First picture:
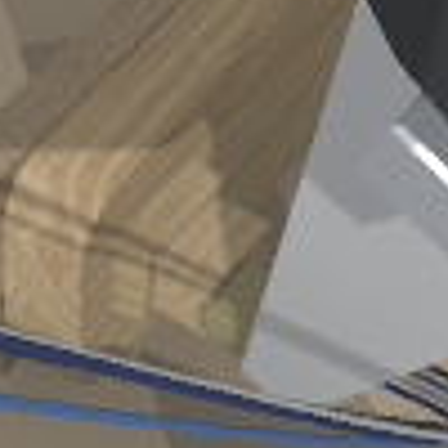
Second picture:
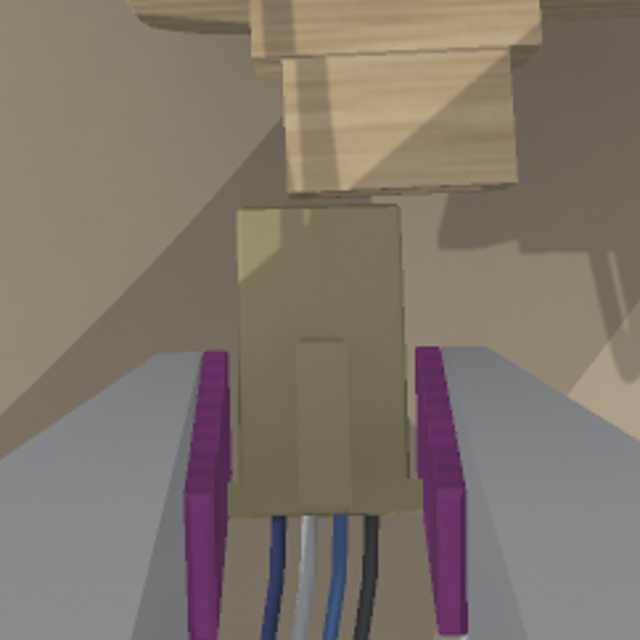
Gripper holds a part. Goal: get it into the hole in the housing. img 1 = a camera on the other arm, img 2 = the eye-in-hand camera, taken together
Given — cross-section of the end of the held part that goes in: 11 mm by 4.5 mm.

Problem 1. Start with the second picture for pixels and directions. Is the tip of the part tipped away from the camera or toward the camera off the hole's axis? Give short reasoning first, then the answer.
If it were straight, the part would be seen about 87° from end-on
It's seen about 79° from end-on
Its tail end leans 87 - 79 = 8° toward the camera, so its tip points away from the camera
Answer: Away
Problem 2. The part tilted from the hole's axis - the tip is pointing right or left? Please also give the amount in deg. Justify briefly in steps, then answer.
Tip at [318, 210]
10 mm back along its center line: [321, 359]
If it were straight, that would be at [325, 360]
The difference has a component of 2.8 px left
At about 14.94 px/mm, that's 2.8 / 14.94 = 0.2 mm
Its tail end leans asin(0.2 / 10) = 1° that way, so its tip points right
Answer: Right, 1°
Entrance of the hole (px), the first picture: [238, 279]
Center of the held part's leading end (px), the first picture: [225, 298]
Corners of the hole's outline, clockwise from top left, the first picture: [262, 241], [258, 267], [214, 317], [218, 291]
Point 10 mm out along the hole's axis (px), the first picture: [300, 311]
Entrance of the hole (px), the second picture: [399, 191]
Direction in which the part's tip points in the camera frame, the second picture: [-0.02, -0.95, 0.32]
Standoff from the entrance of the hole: 1.2 mm
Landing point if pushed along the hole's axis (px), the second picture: [317, 193]
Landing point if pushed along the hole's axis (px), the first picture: [218, 294]
